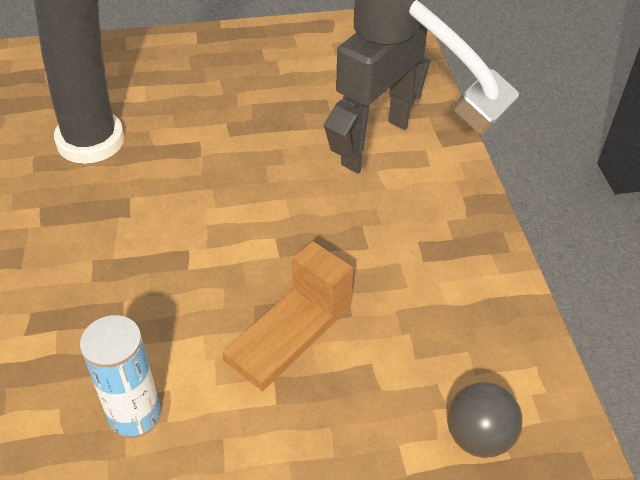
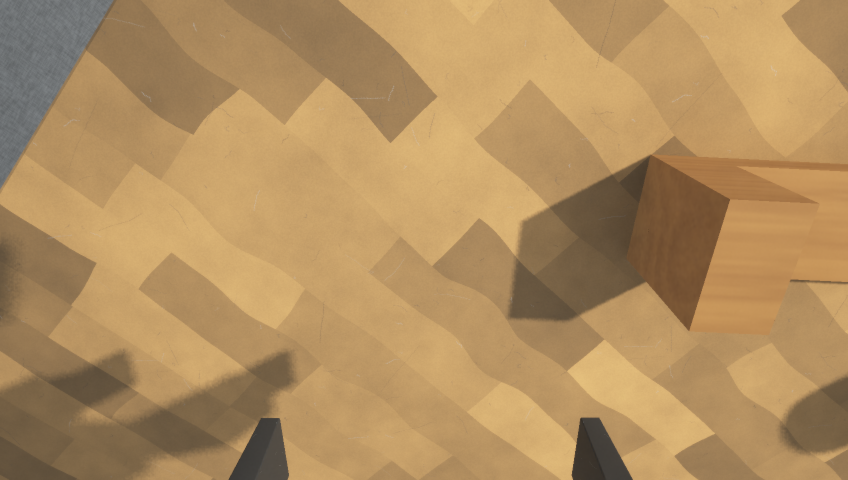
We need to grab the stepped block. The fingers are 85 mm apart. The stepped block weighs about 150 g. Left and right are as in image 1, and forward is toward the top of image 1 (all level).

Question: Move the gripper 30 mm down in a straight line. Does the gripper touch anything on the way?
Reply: No
